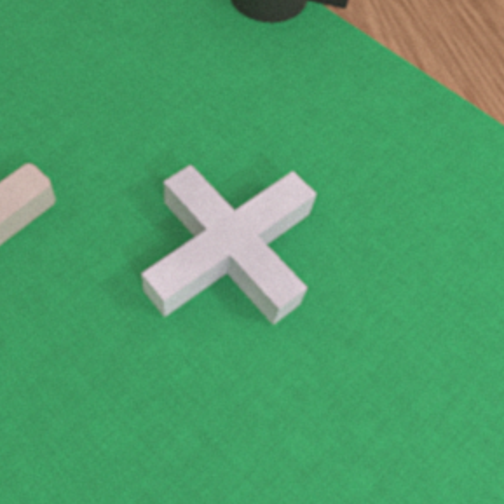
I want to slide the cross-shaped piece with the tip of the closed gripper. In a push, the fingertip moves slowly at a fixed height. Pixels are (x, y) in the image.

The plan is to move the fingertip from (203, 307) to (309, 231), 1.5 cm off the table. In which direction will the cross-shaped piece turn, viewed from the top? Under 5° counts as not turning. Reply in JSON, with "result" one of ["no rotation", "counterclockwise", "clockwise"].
{"result": "counterclockwise"}
